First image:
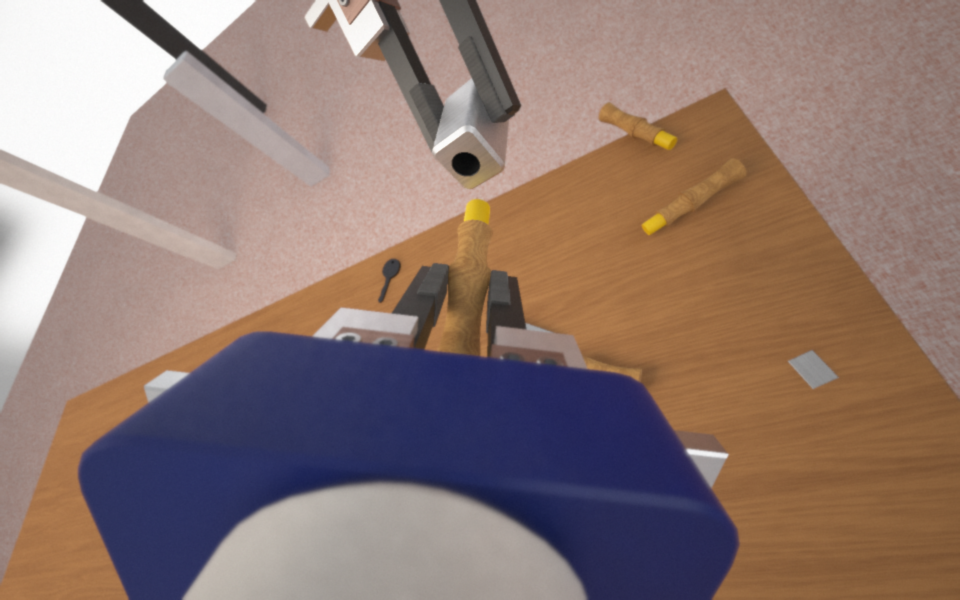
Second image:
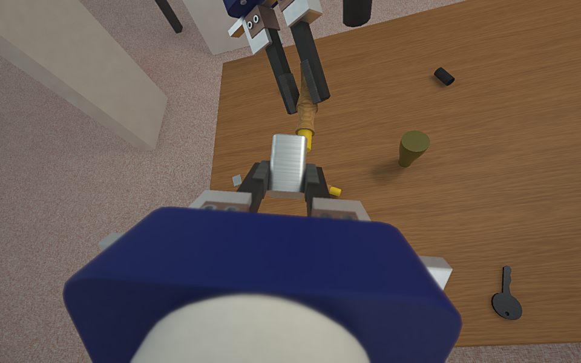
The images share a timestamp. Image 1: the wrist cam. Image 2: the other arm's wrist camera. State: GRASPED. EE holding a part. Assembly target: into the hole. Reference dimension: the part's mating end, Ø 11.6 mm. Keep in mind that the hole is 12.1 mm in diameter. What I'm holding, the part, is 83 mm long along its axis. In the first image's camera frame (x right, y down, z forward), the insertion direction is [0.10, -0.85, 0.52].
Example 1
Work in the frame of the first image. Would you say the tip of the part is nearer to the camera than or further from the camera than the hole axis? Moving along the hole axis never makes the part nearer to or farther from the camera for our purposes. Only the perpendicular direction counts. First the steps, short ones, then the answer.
The first image: tip at (478, 207), hole at (465, 164)
The second image: tip at (303, 149), hole at (292, 142)
Let g be the gap along the axis, d the offset away from the first image's camera, and s the offset to the right in the first image
s ≈ 8.7 mm
In the first image it looks 17.6 mm out along the axis: 0.62 g + 0.78 d - 0.03 s = 17.6
In the second image it looks -5.6 mm out along the axis: 0.91 g - 0.28 d - 0.31 s = -5.6
Solving: g = 3.1 mm, d = 20.4 mm
=> further

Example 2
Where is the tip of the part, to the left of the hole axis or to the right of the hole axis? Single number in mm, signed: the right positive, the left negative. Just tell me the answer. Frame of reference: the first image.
+8.7

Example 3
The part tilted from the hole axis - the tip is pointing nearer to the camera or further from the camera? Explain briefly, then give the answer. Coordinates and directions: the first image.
Tip at (478, 207)
50 mm back along its center line: (466, 296)
If it were straight, that would be at (466, 294)
The difference has a component of 2.2 px further from the camera
At about 1.29 px/mm, that's 2.2 / 1.29 = 1.7 mm
Its tail end leans asin(1.7 / 50) = 2° that way, so its tip points nearer to the camera
=> nearer

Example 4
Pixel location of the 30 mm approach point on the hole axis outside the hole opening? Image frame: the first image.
(456, 214)

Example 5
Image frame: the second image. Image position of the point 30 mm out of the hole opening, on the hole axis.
(295, 105)

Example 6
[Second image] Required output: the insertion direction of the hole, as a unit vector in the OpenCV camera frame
[-0.07, 0.97, -0.24]

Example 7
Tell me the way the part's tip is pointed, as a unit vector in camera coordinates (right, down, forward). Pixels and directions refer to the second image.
[-0.09, 0.96, -0.27]

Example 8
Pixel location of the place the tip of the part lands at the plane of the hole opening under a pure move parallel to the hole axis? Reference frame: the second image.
(303, 153)

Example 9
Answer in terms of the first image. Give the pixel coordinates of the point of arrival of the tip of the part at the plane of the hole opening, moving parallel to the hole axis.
(478, 203)

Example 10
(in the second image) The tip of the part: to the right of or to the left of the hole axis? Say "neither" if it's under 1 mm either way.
right
